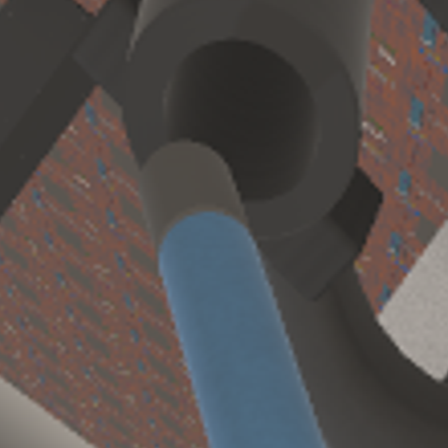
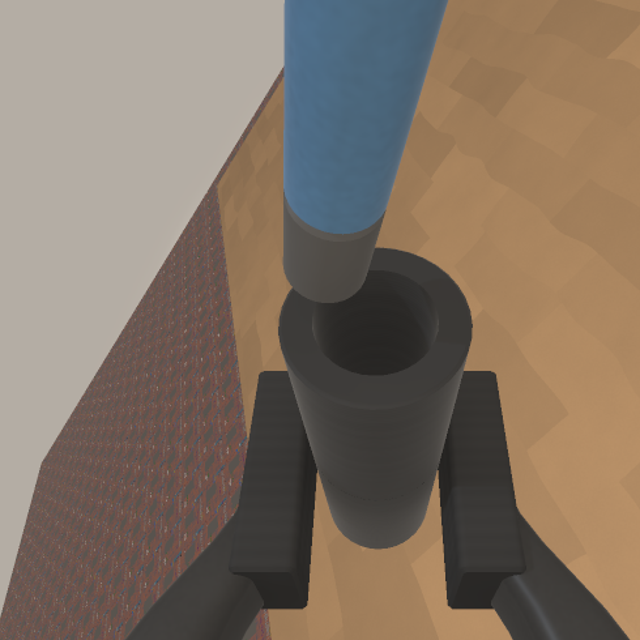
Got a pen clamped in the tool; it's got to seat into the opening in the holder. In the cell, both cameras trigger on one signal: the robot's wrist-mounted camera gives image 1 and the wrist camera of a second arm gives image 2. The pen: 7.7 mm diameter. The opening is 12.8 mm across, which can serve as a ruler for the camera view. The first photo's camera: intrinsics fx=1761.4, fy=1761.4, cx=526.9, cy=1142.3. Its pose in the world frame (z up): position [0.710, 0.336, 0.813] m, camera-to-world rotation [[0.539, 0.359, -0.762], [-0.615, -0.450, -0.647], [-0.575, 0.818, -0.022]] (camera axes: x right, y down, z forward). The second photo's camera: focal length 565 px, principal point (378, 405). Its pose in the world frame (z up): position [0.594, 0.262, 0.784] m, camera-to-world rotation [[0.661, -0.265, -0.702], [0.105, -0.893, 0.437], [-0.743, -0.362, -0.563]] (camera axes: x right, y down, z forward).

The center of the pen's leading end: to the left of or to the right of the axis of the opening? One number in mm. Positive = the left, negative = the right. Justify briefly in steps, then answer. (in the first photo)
Leading end at (184, 184), opening at (241, 123)
Gap along the axis ≈ 5.8 mm
Pushed straight in, it lands at (191, 149)
Its miss has a component of 45.5 px to the left
Scale that way ≈ 12.62 px/mm
Offset = 45.5 / 12.62 = 3.6 mm
So: 3.6

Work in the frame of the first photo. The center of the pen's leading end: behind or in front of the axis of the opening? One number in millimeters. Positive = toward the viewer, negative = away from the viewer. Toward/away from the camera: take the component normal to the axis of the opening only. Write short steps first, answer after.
The first photo: leading end at (184, 184), opening at (241, 123)
The second photo: leading end at (324, 269), opening at (375, 320)
Let g be the gap along the axis, d the offset away from the first photo's camera, and s the offset to the right in the first photo
s ≈ -3.6 mm
In the first photo it looks 5.4 mm out along the axis: 0.43 g + 0.9 d + 0.02 s = 5.4
In the second photo it looks 4.7 mm out along the axis: 0.57 g - 0.37 d - 0.73 s = 4.7
Solving: g = 5.8 mm, d = 3.3 mm
So: -3.3

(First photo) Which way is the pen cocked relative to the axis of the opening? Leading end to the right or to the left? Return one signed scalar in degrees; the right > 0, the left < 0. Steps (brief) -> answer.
Leading end at (184, 184)
30 mm back along its center line: (249, 390)
If it were straight, that would be at (143, 393)
The difference has a component of 103.9 px to the right
At about 14.45 px/mm, that's 103.9 / 14.45 = 7.2 mm
Its tail end leans asin(7.2 / 30) = 14° that way, so its leading end points to the left
So: -14
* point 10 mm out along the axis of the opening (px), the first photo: (231, 184)
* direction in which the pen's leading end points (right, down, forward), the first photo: [-0.26, -0.79, 0.55]
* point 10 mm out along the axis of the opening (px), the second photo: (374, 252)
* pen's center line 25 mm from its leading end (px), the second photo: (360, 28)
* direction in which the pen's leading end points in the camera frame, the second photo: [-0.16, 0.26, 0.95]
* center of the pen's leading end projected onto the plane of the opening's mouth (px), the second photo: (330, 307)
